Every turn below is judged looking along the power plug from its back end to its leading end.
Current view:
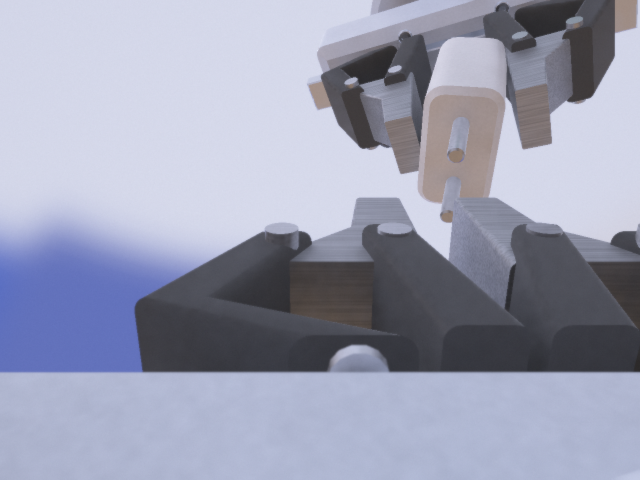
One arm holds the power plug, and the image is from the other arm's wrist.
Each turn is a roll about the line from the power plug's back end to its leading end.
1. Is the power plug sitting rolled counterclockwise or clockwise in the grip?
counterclockwise
